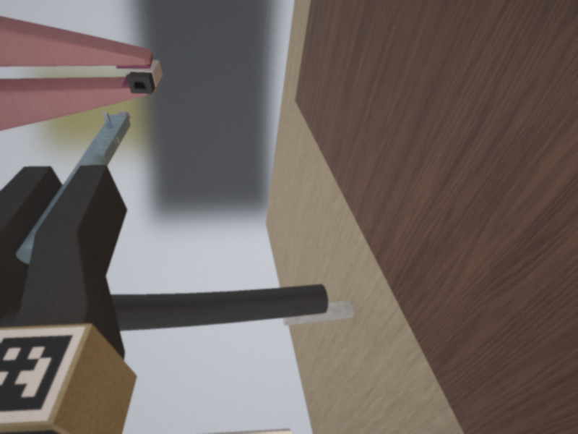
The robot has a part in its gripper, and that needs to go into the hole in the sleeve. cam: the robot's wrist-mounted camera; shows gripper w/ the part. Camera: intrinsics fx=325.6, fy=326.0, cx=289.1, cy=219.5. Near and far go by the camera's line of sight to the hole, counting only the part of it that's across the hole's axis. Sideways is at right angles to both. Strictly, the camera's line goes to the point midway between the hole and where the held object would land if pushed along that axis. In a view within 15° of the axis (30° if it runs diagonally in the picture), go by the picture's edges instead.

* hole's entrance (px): (139, 85)
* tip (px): (124, 114)
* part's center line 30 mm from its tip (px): (99, 153)
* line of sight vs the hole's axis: 30°
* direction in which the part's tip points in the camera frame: [-0.05, -0.71, 0.70]
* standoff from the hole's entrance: 26.3 mm
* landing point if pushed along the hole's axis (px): (140, 88)
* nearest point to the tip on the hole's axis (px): (123, 111)

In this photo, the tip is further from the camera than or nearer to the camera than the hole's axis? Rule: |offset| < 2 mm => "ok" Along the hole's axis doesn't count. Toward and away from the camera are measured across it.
ok

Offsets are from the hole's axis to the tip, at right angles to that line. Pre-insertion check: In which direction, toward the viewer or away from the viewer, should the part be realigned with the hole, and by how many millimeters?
Toward the viewer, 1.0 mm
